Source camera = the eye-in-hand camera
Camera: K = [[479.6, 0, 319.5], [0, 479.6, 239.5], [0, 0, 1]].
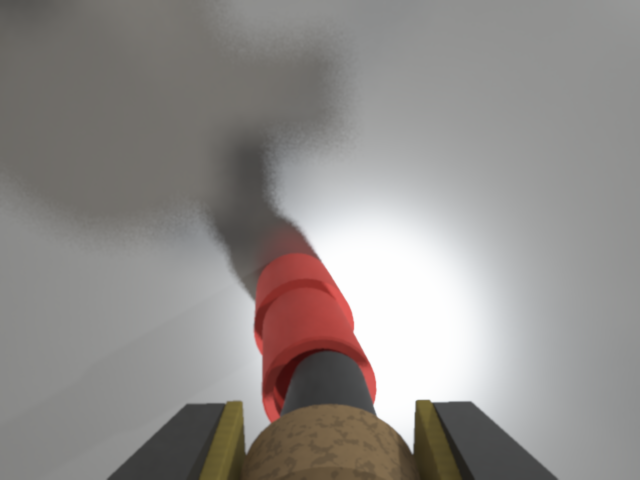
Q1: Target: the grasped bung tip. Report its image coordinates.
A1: (328, 385)

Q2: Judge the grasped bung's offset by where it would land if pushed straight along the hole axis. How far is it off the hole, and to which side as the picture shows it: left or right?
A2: 1.4 mm to the right

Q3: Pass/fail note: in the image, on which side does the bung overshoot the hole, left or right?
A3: Right

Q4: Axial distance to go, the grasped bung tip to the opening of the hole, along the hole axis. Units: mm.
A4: 3.0 mm

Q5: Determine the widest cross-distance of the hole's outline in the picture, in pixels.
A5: 94 px

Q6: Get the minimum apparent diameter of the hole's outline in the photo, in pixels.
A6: 87 px

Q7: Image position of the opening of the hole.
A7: (320, 393)

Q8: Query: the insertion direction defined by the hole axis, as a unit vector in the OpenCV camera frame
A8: [-0.11, -0.15, 0.98]

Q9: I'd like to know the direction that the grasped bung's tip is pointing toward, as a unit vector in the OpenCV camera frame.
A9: [0.01, -0.22, 0.97]

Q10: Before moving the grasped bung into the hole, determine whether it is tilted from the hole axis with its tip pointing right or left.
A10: right

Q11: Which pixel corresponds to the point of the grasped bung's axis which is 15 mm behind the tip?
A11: (329, 451)

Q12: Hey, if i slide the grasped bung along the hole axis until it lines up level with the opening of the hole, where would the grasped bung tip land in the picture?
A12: (325, 376)

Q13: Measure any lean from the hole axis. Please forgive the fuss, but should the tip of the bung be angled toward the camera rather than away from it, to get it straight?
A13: No

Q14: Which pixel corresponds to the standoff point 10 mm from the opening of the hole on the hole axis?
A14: (328, 427)

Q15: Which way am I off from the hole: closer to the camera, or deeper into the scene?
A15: Closer to the camera.

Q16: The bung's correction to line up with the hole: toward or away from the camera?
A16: Away
